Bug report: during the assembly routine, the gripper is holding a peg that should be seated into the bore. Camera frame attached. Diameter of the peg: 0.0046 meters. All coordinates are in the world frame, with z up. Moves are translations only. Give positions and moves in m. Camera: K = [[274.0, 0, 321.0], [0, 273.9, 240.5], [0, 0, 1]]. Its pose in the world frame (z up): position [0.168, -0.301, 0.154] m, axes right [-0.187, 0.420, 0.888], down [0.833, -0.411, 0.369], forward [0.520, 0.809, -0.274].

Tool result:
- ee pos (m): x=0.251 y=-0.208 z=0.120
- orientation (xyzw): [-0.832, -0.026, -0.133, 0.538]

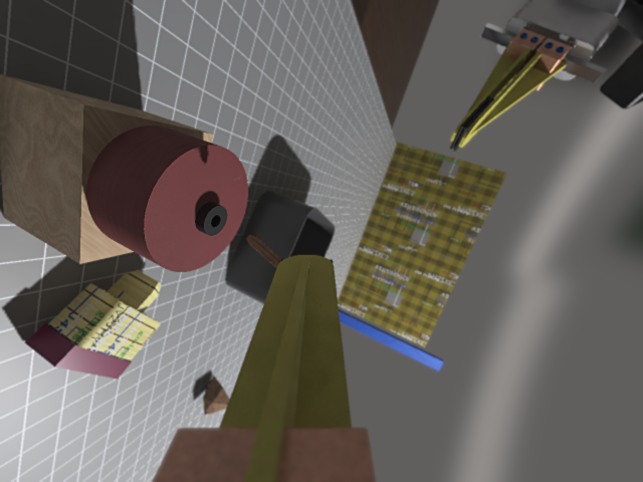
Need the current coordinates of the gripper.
x=0.251 y=-0.208 z=0.120
